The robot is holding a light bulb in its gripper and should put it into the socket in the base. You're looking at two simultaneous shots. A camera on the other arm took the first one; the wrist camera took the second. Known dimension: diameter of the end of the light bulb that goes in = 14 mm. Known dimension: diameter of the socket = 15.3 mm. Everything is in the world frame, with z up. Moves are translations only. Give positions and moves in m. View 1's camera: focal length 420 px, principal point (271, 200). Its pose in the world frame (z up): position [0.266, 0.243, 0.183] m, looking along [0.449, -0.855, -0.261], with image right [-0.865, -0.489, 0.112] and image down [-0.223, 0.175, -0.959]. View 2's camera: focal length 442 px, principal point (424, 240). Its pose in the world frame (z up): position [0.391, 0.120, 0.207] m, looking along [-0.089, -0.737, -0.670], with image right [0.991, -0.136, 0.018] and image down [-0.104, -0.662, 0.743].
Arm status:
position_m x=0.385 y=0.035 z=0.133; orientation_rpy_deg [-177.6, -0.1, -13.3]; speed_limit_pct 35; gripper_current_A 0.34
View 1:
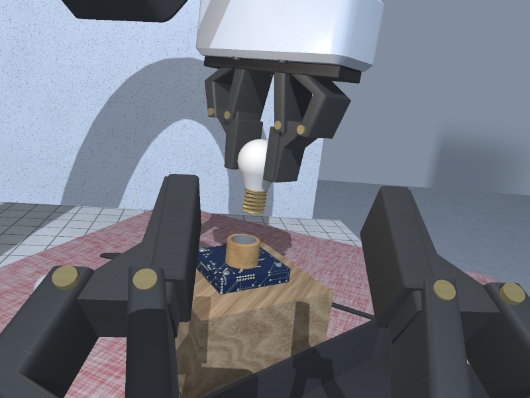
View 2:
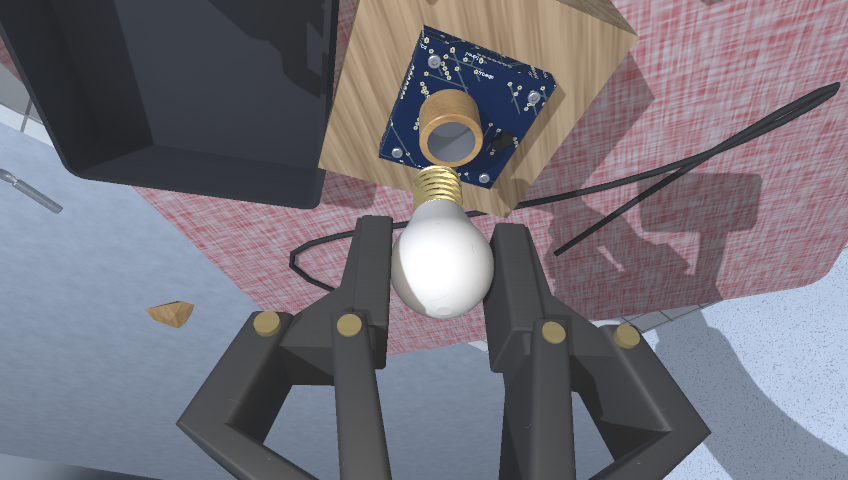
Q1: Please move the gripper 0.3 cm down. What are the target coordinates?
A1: x=0.385 y=0.035 z=0.130

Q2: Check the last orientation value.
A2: [-177.6, -0.1, -13.3]
